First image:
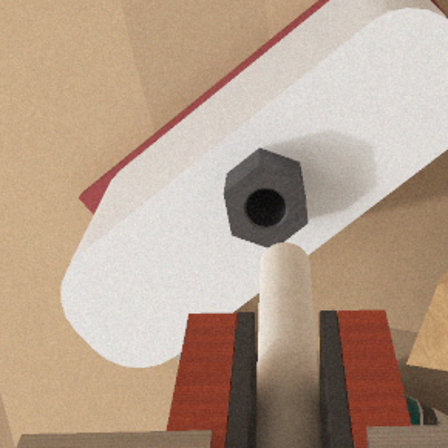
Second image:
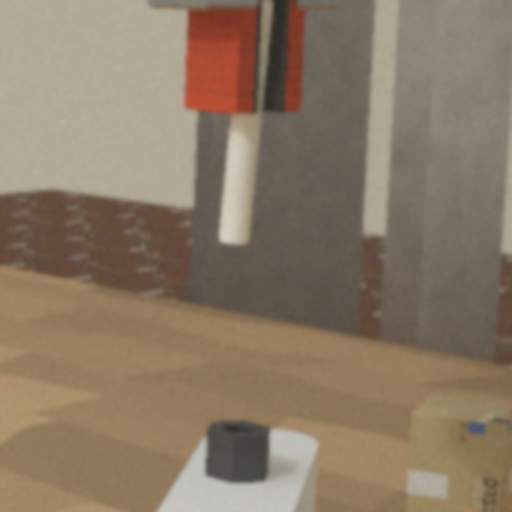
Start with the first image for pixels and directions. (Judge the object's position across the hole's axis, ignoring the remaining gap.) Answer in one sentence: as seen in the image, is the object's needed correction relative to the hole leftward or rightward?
Its needed correction is leftward.
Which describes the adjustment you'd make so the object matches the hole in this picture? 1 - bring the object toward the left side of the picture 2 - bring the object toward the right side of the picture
1
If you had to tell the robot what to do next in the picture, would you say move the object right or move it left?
I'd say move it left.
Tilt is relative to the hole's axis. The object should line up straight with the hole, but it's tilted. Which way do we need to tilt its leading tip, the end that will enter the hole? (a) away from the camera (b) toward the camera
a
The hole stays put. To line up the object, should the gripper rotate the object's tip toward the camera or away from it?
Rotate the tip 4° away from the camera.
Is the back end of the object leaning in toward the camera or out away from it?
away
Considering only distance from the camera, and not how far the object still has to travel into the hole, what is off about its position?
It is too close to the camera
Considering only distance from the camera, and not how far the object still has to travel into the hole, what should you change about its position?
Move it farther from the camera
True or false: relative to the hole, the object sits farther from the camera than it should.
False
